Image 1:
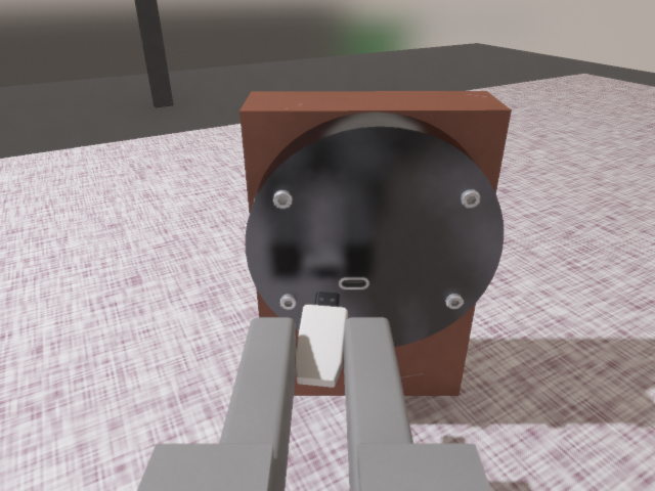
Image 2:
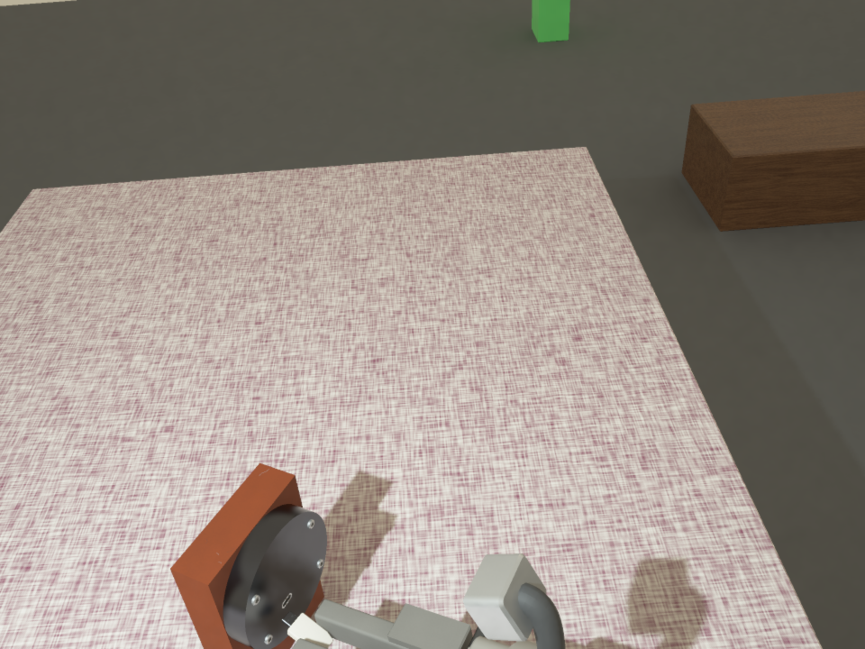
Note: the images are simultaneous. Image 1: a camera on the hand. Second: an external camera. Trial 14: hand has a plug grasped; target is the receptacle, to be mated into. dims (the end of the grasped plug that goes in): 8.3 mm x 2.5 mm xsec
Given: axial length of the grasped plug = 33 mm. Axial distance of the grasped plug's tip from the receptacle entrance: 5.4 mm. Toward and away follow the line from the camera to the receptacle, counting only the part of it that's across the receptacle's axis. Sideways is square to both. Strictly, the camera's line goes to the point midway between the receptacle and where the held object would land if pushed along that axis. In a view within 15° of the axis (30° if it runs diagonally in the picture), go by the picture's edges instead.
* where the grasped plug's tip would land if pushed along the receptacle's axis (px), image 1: (328, 284)

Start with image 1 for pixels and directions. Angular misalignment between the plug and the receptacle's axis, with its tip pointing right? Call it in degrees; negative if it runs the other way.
7

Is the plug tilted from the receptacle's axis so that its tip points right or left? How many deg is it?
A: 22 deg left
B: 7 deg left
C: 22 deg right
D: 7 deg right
D

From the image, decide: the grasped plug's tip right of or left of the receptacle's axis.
left
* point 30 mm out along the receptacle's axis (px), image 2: (327, 617)
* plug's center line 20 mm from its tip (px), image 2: (311, 635)

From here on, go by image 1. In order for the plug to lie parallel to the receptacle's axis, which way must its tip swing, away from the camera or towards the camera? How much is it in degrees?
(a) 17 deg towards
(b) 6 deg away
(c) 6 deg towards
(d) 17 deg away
d

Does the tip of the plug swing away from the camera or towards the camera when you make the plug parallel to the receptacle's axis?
away
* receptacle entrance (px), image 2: (286, 600)
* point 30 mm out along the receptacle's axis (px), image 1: (358, 341)
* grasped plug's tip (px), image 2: (285, 616)
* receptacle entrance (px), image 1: (353, 283)
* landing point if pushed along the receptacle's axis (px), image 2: (278, 612)
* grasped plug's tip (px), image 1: (328, 293)
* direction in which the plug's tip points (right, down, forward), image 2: [-0.82, -0.51, 0.26]
